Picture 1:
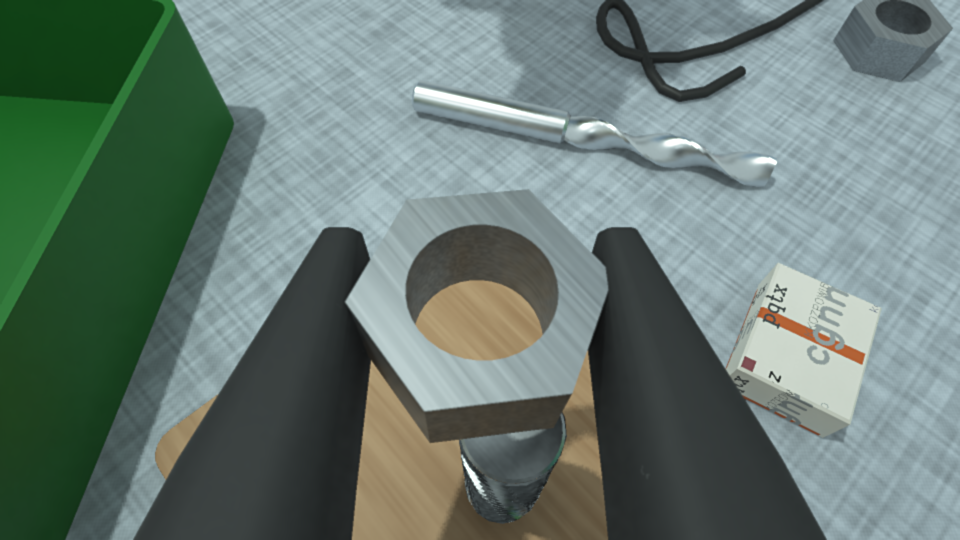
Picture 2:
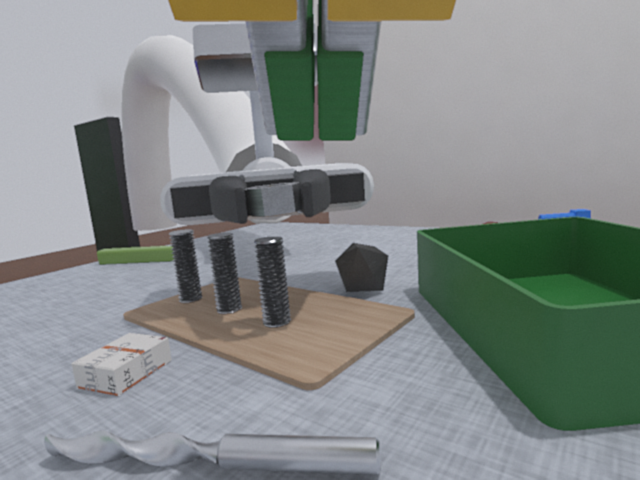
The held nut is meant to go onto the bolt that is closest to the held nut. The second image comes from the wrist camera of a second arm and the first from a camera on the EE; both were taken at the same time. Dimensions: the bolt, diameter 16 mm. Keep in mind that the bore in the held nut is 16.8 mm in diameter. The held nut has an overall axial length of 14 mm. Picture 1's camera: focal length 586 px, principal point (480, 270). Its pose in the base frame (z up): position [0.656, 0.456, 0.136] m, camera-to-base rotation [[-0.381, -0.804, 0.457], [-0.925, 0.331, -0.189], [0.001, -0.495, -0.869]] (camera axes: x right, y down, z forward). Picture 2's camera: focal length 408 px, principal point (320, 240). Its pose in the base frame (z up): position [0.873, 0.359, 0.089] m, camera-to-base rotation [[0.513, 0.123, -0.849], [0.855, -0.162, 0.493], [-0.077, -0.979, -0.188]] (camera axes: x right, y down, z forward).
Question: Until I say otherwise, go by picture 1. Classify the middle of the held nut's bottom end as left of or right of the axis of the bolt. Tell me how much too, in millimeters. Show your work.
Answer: Lower end at (478, 337), bolt at (512, 427)
Gap along the axis ≈ 14.5 mm
Pushed straight on, it lands at (478, 375)
Its miss has a component of 38.0 px left
Scale that way ≈ 6.77 px/mm
Offset = 38.0 / 6.77 = 5.6 mm
=> Left, 5.6 mm
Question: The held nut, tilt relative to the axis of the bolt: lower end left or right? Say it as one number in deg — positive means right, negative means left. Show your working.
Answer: Lower end at (478, 337)
10 mm back along its center line: (481, 302)
If it were straight, that would be at (478, 302)
The difference has a component of 2.9 px right
At about 8.7 px/mm, that's 2.9 / 8.7 = 0.3 mm
Its upper end leans asin(0.3 / 10) = 2° that way, so its lower end points left
=> -2
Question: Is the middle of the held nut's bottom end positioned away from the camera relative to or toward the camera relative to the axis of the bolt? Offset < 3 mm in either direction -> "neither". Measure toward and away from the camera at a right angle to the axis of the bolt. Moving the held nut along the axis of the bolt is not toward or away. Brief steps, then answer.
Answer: Picture 1: lower end at (478, 337), bolt at (512, 427)
Picture 2: lower end at (275, 212), bolt at (268, 238)
Let g be the gap along the axis, d the offset away from picture 1's camera, and s the offset to the right in picture 1
s ≈ -5.6 mm
In picture 1 it looks 10.2 mm out along the axis: 0.26 g + 0.96 d + 0.12 s = 10.2
In picture 2 it looks 12.9 mm out along the axis: 0.98 g - 0.17 d + 0.01 s = 12.9
Solving: g = 14.5 mm, d = 7.4 mm
=> Away
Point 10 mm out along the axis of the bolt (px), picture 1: (516, 406)
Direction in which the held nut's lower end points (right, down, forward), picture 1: [-0.03, 0.49, 0.87]
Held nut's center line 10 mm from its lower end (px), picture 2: (273, 192)
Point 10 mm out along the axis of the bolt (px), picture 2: (266, 220)
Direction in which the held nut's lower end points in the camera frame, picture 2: [0.11, 0.98, 0.19]
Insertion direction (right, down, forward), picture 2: [0.08, 0.98, 0.19]
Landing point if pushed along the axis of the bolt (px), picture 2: (278, 240)
